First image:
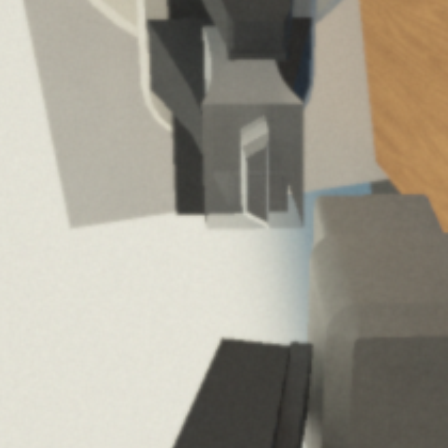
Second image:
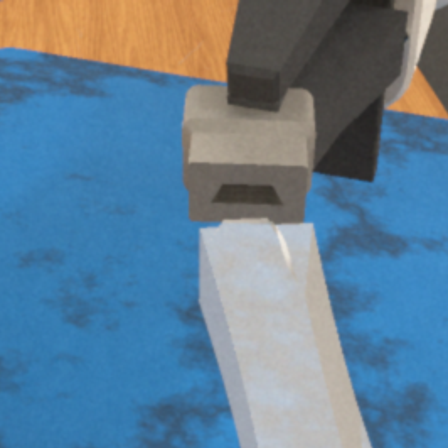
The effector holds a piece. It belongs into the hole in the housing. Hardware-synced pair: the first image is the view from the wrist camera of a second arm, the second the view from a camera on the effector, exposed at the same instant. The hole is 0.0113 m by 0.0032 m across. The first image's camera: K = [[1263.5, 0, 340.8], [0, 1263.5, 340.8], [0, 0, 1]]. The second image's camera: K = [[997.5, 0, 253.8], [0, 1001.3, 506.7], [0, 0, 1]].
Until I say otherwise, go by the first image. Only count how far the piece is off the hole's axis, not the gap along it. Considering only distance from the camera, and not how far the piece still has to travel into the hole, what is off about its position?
It is too close to the camera

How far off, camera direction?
2 mm too close to the camera.

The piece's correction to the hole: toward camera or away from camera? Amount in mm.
Away from camera, 2 mm.

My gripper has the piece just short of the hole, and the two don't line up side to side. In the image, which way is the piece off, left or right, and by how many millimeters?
Left, 8 mm

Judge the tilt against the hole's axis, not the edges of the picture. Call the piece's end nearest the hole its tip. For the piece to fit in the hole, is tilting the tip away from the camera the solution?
Yes

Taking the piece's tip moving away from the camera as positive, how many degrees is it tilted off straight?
-9°

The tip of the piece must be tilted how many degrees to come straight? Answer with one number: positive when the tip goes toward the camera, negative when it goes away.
-9°
